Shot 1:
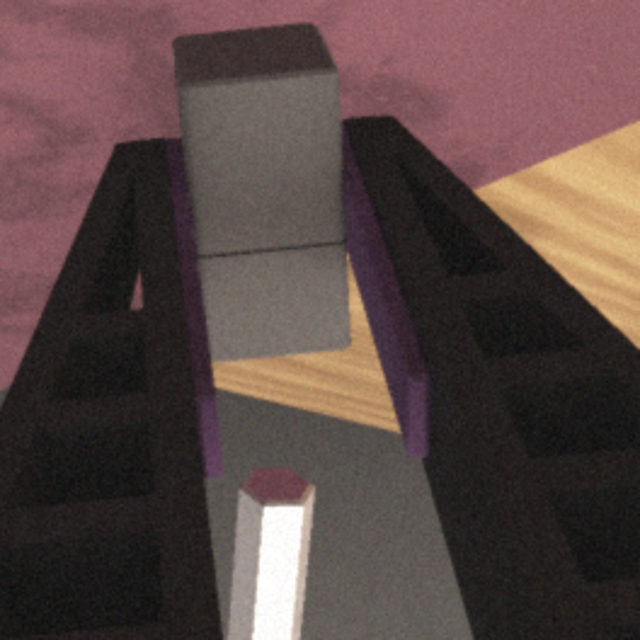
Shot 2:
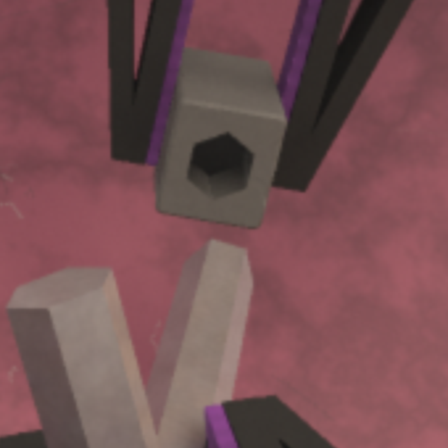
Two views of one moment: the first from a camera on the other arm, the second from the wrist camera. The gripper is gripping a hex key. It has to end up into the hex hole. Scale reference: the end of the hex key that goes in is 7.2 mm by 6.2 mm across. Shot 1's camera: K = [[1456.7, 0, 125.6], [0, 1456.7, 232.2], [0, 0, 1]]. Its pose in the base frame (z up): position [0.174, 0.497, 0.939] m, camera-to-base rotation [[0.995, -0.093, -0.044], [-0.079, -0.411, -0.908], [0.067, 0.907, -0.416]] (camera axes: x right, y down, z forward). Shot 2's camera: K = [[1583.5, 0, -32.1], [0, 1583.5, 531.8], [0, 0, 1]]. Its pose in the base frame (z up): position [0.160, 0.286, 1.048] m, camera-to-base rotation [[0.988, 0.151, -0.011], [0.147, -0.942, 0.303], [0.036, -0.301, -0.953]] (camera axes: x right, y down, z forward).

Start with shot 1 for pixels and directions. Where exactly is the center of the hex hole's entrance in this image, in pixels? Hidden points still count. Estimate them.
(270, 321)

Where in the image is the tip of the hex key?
(277, 483)

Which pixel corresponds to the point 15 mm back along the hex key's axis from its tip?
(266, 613)

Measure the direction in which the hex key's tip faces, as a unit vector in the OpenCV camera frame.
[0.03, -0.91, -0.41]

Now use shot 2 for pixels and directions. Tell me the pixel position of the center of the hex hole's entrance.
(220, 166)

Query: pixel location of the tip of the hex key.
(219, 270)

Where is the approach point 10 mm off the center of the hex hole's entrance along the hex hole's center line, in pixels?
(225, 196)

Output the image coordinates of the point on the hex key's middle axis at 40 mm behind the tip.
(176, 444)

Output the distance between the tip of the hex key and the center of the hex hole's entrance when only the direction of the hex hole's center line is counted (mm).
19.5 mm

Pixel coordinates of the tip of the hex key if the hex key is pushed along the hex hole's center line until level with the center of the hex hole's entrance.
(210, 206)

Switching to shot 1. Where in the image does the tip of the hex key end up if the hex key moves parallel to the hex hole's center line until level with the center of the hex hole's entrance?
(264, 297)

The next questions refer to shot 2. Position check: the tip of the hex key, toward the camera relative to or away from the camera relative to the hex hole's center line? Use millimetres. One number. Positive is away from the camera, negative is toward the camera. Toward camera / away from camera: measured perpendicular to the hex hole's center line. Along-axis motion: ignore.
+4.3

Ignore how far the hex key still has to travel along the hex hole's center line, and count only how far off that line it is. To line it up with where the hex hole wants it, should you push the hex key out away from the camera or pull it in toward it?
Pull in

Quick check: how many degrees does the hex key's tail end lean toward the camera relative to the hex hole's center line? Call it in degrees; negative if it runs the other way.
+3

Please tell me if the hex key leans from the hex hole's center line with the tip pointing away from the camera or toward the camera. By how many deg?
Away, 3°

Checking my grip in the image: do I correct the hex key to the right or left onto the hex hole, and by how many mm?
Right, 1.7 mm

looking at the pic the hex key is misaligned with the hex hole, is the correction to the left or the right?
to the right

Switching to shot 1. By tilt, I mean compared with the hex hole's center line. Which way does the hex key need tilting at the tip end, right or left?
Left

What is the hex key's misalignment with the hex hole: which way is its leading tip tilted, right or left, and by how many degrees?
Right, 8 degrees
